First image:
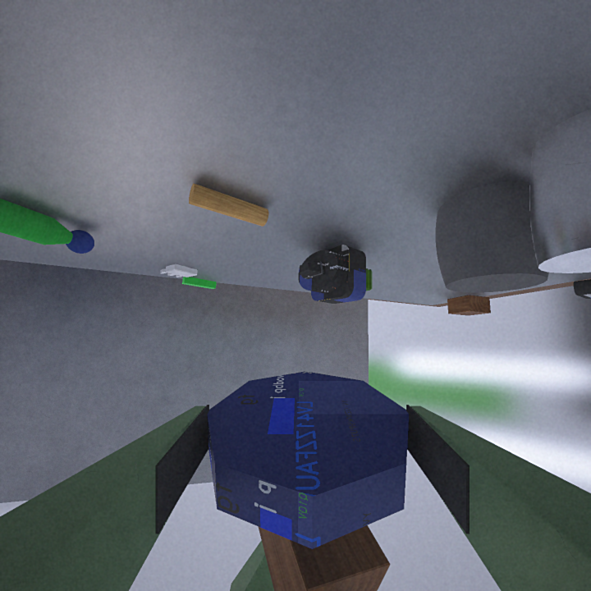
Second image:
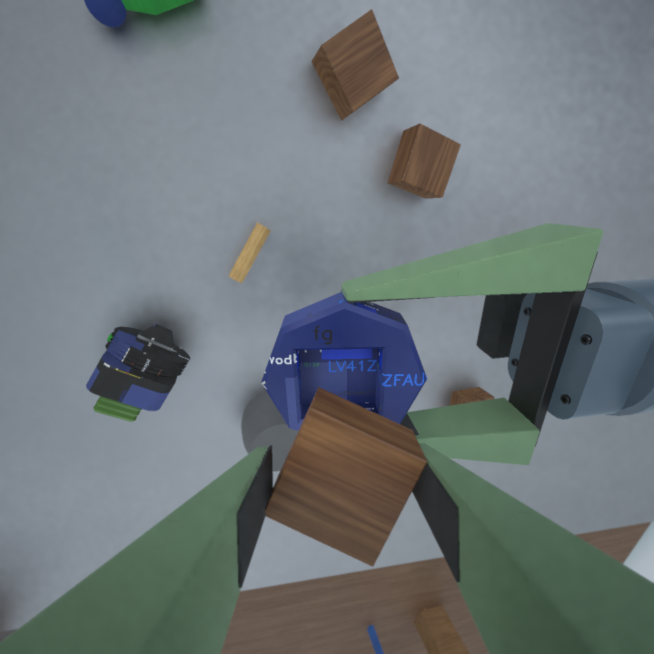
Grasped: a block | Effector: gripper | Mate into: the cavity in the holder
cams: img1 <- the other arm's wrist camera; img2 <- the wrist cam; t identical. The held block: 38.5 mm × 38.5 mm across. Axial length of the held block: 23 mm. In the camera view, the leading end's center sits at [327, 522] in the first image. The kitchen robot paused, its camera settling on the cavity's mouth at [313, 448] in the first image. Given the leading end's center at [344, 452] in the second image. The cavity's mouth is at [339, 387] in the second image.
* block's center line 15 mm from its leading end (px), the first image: [316, 549]
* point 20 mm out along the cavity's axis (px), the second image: [341, 415]
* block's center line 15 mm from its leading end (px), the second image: [343, 474]
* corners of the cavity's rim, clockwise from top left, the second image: [295, 351], [383, 350], [379, 419], [300, 421]
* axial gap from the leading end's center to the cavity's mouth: 34 mm
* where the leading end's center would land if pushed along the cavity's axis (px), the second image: [340, 398]
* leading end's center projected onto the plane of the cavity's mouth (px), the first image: [328, 448]

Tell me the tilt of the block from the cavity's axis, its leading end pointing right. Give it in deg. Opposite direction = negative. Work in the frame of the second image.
3

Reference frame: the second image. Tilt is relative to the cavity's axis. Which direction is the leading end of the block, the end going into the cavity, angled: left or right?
right

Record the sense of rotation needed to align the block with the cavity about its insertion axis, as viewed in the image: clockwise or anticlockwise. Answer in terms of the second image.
anticlockwise

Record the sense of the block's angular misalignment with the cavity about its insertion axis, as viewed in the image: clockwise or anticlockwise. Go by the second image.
clockwise

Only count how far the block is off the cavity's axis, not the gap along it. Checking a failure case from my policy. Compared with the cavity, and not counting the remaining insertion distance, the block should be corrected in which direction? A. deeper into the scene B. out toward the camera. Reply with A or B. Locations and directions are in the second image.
B

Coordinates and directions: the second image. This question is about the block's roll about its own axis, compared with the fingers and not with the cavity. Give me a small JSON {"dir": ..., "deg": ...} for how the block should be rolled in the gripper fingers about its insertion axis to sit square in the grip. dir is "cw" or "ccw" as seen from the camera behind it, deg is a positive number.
{"dir": "ccw", "deg": 25}

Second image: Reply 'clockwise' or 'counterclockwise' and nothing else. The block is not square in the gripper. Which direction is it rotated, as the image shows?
clockwise

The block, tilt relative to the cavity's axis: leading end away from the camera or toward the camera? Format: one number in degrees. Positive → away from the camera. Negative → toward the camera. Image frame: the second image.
19
